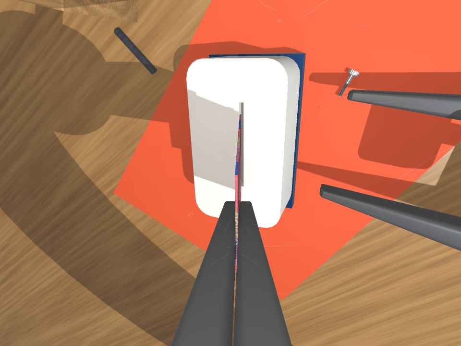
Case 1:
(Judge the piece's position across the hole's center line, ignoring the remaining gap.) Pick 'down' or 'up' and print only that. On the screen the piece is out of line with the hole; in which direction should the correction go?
up

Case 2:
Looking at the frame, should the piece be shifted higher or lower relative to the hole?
Higher

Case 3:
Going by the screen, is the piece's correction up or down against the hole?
The correction is up on the screen.

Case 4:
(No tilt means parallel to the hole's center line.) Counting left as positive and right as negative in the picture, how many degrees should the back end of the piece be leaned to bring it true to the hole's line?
21°

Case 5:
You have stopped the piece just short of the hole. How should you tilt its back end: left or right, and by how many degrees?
Left, 21°
